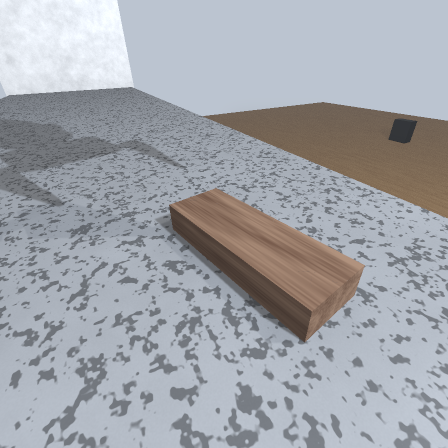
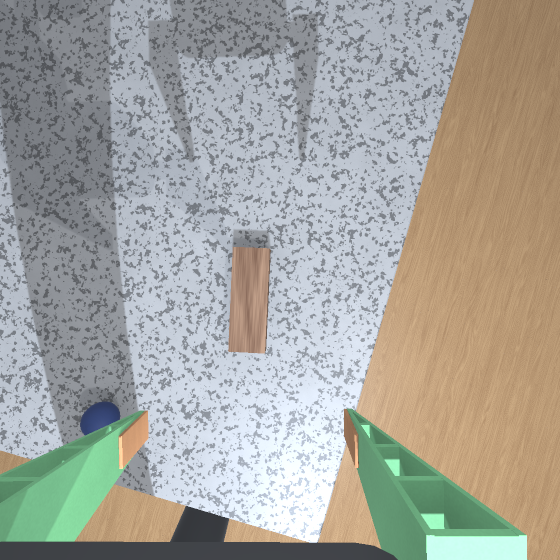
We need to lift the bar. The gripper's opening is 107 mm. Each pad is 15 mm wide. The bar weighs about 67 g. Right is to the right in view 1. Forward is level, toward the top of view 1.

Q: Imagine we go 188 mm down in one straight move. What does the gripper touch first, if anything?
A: Nothing
